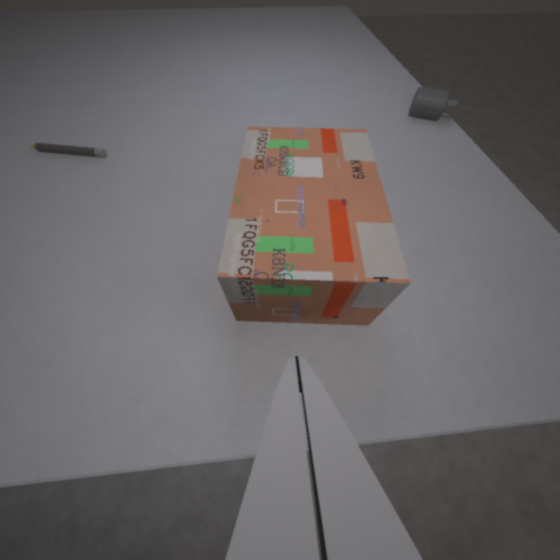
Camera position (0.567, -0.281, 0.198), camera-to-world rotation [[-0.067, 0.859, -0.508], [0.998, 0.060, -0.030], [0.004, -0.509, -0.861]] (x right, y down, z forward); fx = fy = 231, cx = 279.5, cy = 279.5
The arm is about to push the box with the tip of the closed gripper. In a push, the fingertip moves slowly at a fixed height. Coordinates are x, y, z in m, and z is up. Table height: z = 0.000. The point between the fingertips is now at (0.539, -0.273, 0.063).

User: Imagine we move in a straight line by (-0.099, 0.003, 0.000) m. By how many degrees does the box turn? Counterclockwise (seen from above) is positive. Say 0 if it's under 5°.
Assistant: 0

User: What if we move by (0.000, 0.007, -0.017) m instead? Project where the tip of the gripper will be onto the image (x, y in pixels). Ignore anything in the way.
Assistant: (305, 366)

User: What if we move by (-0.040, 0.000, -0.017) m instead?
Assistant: (296, 306)

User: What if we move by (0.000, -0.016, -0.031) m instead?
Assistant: (269, 368)

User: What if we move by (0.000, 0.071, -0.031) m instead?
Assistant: (400, 377)

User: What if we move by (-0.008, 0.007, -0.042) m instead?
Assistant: (301, 361)

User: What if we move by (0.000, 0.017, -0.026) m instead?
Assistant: (319, 370)

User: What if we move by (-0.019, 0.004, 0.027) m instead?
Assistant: (309, 311)
